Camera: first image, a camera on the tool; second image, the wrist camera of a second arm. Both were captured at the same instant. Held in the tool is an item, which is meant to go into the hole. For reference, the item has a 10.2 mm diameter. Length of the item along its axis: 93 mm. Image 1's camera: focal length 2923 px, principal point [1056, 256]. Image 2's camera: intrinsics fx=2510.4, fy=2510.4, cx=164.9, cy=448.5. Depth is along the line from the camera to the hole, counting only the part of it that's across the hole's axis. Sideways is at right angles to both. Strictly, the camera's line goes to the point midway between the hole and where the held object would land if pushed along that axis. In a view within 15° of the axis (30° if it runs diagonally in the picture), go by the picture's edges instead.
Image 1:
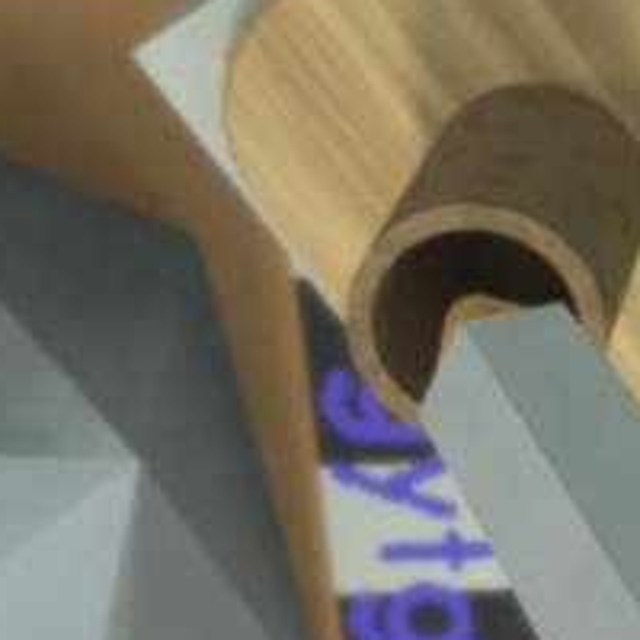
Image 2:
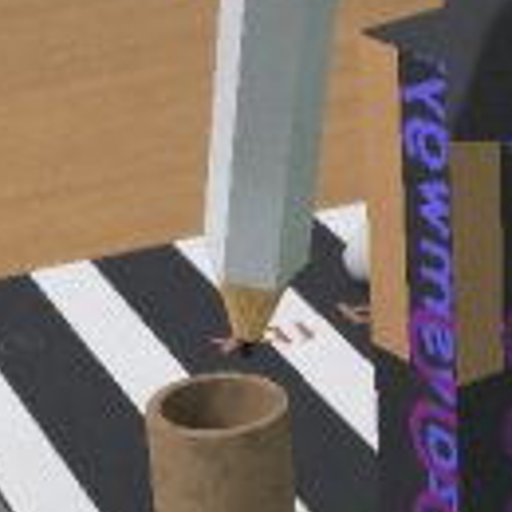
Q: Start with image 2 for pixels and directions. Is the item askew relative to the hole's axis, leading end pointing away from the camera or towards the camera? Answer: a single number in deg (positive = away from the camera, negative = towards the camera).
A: 21
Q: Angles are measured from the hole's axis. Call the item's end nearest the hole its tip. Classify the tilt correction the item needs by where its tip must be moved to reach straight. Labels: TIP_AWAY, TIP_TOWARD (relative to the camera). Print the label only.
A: TIP_TOWARD
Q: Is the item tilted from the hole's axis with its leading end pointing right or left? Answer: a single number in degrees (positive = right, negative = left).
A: -6
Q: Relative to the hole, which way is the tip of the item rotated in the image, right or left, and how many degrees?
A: Left, 6 degrees
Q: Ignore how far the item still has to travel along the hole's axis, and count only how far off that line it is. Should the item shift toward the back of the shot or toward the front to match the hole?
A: Toward the front
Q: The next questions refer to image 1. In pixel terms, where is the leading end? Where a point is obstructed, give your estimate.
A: [460, 301]
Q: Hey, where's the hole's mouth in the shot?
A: [475, 327]
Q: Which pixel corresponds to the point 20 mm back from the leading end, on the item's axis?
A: [549, 440]
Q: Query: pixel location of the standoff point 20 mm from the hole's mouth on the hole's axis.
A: [405, 477]
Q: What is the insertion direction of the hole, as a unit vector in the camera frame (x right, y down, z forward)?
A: [-0.01, -0.35, 0.94]
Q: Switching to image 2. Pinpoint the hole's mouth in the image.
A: [216, 403]
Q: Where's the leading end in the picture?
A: [246, 354]
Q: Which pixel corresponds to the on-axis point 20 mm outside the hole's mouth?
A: [202, 220]
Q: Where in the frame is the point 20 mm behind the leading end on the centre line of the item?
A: [259, 208]
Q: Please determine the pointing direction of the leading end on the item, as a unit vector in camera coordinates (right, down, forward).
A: [-0.04, 0.66, 0.75]
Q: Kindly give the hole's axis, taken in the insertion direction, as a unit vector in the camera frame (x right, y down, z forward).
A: [0.08, 0.89, 0.46]
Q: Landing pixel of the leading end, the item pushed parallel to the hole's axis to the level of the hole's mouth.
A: [249, 398]
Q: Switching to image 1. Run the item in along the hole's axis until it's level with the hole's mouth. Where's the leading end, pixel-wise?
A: [476, 269]
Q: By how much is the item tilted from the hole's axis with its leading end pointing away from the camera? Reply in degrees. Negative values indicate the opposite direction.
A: 11
